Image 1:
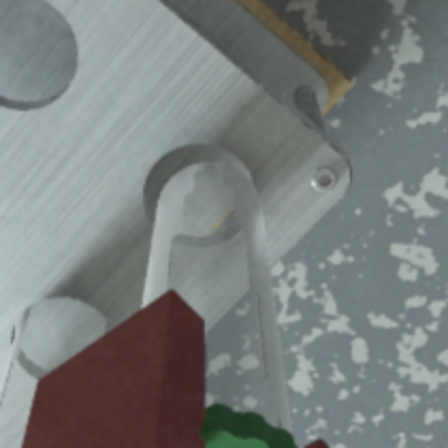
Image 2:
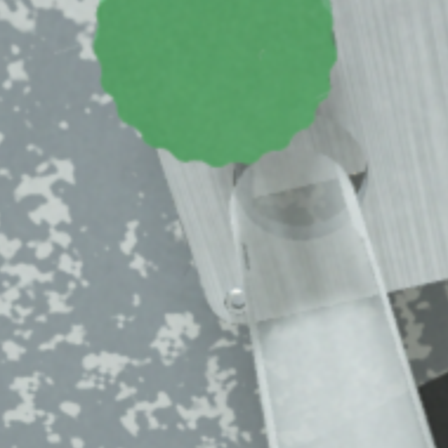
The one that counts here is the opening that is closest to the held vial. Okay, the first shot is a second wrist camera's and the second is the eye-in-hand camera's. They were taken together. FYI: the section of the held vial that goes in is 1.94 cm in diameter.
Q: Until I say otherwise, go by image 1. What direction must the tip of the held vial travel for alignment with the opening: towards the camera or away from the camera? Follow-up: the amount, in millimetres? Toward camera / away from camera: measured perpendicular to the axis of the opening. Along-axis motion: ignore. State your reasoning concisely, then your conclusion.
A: Image 1: tip at (209, 212), opening at (198, 196)
Image 2: tip at (291, 203), opening at (300, 178)
Let g be the gap along the axis, d the offset away from image 1's camera, and s the offset to the right in image 1
s ≈ 2.0 mm
In image 1 it looks 2.8 mm out along the axis: 0.39 g + 0.92 d - 0.01 s = 2.8
In image 2 it looks 3.7 mm out along the axis: 0.42 g - 0.57 d + 0.71 s = 3.7
Solving: g = 6.1 mm, d = 0.5 mm
Answer: 0.5 mm towards
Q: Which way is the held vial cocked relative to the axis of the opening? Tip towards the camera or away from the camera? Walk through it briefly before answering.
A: Tip at (209, 212)
50 mm back along its center line: (208, 311)
If it were straight, that would be at (210, 346)
The difference has a component of 33.9 px towards the camera
At about 5.93 px/mm, that's 33.9 / 5.93 = 5.7 mm
Its tail end leans asin(5.7 / 50) = 7° that way, so its tip points away from the camera
Answer: away
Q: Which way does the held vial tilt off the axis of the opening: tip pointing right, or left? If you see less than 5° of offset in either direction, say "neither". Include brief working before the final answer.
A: Tip at (209, 212)
50 mm back along its center line: (208, 311)
If it were straight, that would be at (210, 346)
The difference has a component of 2.3 px left
At about 6.81 px/mm, that's 2.3 / 6.81 = 0.3 mm
Its tail end leans asin(0.3 / 50) = 0° that way
Answer: neither
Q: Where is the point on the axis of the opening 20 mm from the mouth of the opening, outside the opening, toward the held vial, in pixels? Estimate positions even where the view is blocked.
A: (198, 241)
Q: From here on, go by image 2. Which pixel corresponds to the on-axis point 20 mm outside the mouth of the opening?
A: (304, 237)
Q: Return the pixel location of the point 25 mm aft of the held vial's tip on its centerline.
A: (313, 292)
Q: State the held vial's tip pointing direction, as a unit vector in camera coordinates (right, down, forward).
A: [-0.14, -0.68, 0.72]
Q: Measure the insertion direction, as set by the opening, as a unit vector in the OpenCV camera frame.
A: [-0.05, -0.64, 0.77]
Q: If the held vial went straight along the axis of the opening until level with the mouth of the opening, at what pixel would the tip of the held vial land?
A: (291, 187)
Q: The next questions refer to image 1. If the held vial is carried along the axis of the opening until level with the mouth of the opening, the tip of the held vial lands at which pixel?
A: (209, 199)
